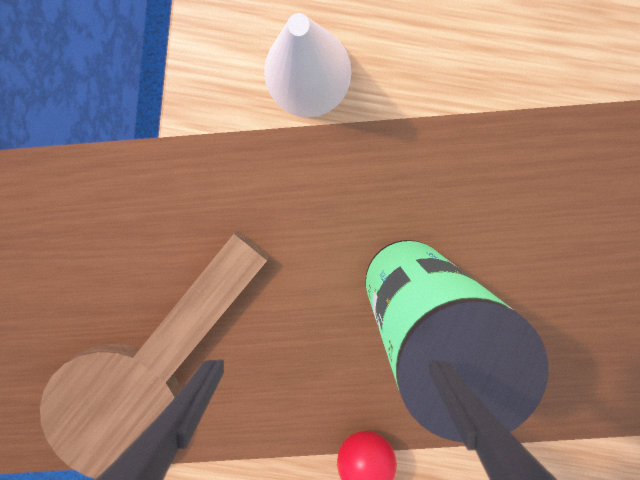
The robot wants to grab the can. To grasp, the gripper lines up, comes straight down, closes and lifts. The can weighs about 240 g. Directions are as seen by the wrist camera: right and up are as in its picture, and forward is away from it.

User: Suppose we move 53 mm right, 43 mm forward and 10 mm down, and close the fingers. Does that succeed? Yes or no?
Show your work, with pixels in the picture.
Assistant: Open fingertips: (375, 361) and (532, 361)
Their height above the table: 109 mm
Way in: clear.
The fingers overlap it by 25 mm from their tips.
Width at the pads: 51 mm
Once gripped, the pads press on it about 10° from head-on.
Weight: about 240 g
Center of mass: (430, 313), 6 mm horizontally from the middle of where it's gripped
The pads can hold that.
Answer: Yes

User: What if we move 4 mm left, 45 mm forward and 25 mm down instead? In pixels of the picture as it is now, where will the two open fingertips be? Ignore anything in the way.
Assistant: (238, 396) and (393, 397)

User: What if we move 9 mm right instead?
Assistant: (254, 365) and (459, 366)

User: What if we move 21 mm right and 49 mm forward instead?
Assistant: (298, 333) and (450, 333)

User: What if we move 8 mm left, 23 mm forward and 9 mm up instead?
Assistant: (216, 322) and (391, 322)

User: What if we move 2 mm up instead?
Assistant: (224, 360) and (428, 361)

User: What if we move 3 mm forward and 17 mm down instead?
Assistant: (227, 417) and (427, 418)

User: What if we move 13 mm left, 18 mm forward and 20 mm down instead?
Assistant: (198, 409) and (380, 410)

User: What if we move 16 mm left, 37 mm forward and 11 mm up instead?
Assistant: (203, 312) and (365, 312)
